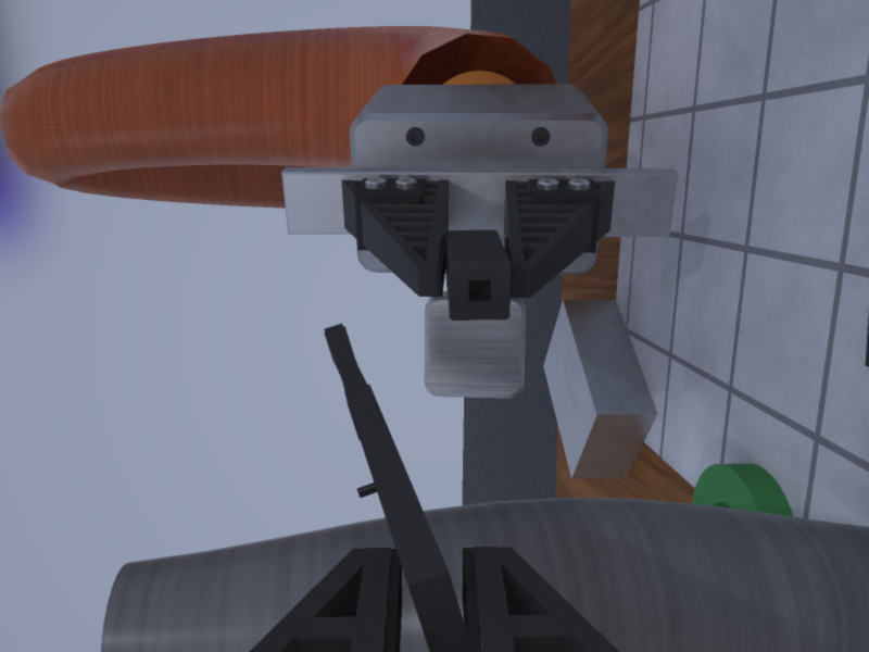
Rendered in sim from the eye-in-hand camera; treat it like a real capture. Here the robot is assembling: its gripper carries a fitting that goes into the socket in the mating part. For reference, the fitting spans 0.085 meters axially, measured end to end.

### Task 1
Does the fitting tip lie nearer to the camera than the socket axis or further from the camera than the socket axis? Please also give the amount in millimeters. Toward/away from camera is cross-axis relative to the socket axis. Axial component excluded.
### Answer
Further, 10.4 mm
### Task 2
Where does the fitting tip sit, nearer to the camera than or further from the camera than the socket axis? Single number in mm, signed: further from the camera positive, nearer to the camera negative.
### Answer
10.4
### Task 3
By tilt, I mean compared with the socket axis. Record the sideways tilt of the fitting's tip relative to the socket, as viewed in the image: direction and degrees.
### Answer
Left, 13°
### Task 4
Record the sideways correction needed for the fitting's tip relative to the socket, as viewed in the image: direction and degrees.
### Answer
Right, 13°
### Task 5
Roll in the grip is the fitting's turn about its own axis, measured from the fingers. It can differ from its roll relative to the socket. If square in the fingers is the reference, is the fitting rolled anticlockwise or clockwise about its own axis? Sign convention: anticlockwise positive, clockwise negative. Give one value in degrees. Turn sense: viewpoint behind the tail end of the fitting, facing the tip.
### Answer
14
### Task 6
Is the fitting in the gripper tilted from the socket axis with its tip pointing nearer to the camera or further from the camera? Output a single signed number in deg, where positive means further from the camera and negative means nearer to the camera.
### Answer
2
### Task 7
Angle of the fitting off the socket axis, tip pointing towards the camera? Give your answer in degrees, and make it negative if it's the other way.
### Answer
-2
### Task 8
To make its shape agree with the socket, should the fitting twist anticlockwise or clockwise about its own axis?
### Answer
Clockwise
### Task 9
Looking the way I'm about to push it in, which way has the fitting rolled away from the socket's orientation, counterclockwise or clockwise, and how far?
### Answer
Counterclockwise, 14°.
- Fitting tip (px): (335, 334)
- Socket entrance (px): (479, 290)
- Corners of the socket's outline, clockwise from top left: (469, 280), (490, 280), (490, 301), (469, 301)
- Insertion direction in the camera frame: [-0.01, -0.33, 0.94]
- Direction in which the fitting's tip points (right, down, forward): [-0.24, -0.31, 0.92]
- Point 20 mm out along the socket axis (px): (487, 322)
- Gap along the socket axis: 3.7 mm
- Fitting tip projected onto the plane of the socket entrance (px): (337, 328)
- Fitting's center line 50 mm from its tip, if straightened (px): (291, 458)
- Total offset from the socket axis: 29.7 mm
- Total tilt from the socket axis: 13°
